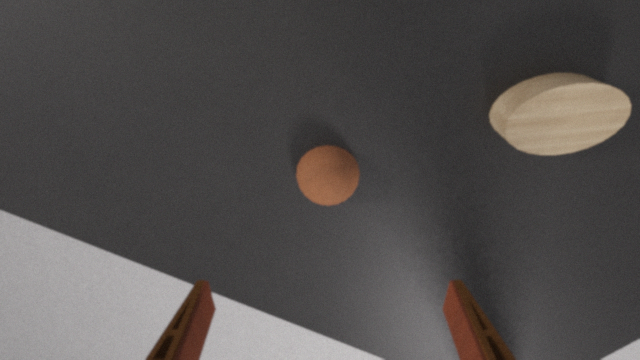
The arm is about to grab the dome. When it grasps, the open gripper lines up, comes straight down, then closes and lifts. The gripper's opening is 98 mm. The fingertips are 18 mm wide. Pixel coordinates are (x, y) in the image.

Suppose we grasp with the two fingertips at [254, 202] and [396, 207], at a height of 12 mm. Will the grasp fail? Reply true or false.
true
